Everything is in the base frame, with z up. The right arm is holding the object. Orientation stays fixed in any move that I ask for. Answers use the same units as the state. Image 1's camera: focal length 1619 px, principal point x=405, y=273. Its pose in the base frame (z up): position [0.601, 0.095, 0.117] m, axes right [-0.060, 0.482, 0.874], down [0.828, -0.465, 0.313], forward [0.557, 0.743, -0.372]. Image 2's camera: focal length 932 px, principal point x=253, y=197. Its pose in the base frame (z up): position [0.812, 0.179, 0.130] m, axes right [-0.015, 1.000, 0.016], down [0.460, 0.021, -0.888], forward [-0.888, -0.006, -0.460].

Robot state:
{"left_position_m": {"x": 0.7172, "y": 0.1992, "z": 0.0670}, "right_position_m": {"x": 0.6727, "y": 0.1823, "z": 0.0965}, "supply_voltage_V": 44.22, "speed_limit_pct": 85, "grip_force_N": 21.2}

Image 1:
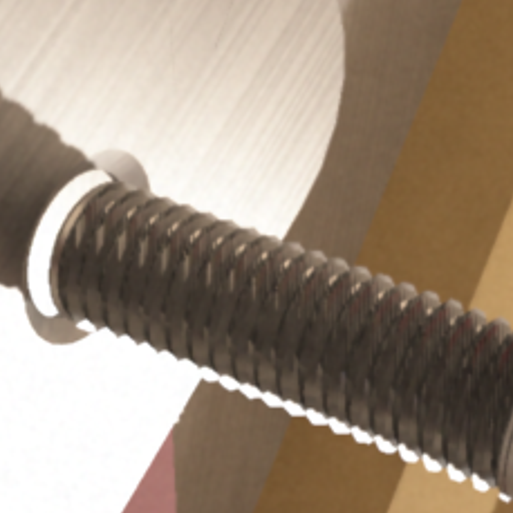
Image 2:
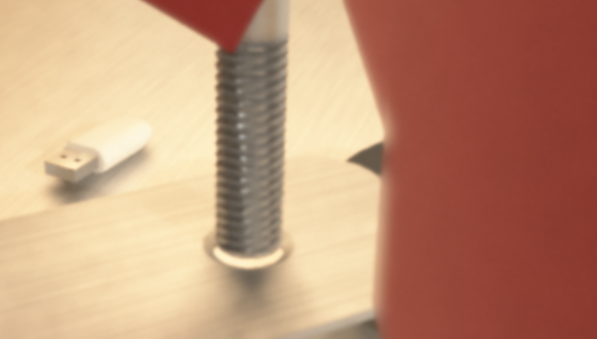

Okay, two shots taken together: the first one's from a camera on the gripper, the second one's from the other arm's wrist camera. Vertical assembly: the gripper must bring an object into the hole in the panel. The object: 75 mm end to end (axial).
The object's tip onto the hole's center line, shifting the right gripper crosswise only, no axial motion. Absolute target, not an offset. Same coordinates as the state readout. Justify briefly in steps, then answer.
Now at {"x": 0.6727, "y": 0.1823, "z": 0.0965}
Move by {"x": -0.0001, "y": 0.0000, "z": 0.0000}
x: 0.6727 - 0.0001 = 0.6726
y: 0.1823 + 0.0000 = 0.1823
z: 0.0965 + 0.0000 = 0.0965
Final answer: {"x": 0.6726, "y": 0.1823, "z": 0.0965}
